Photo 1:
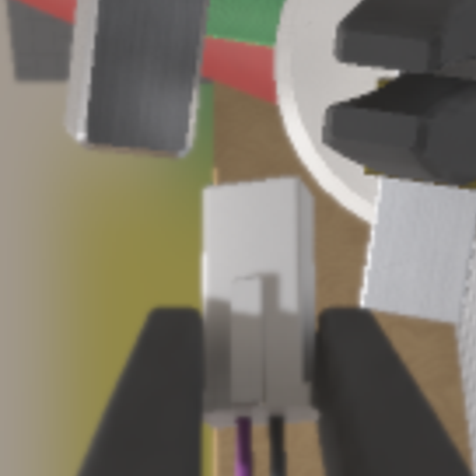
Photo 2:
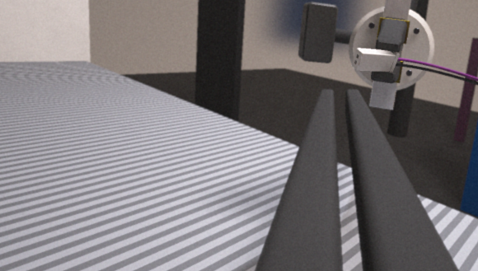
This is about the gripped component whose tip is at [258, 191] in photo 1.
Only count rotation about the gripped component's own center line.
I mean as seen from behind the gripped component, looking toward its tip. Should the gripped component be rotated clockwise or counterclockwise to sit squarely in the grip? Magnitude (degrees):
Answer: Clockwise, 18°

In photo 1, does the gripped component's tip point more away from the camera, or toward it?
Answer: Away
